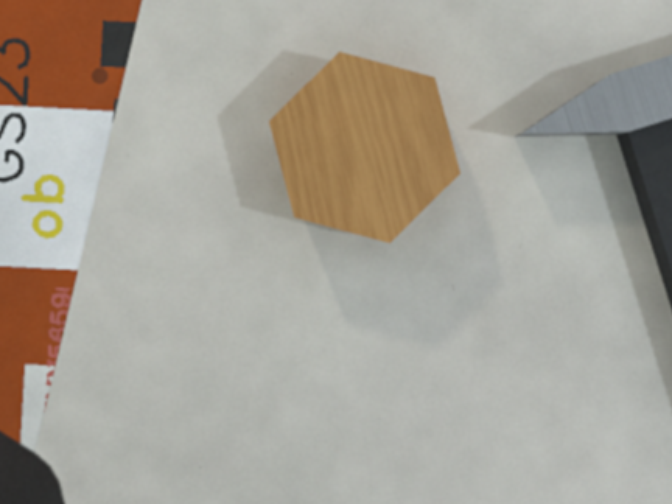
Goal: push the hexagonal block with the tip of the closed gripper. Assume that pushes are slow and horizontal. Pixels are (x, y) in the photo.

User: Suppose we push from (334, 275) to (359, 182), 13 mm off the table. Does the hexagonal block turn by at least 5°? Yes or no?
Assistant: No

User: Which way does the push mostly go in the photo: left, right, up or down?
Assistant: up
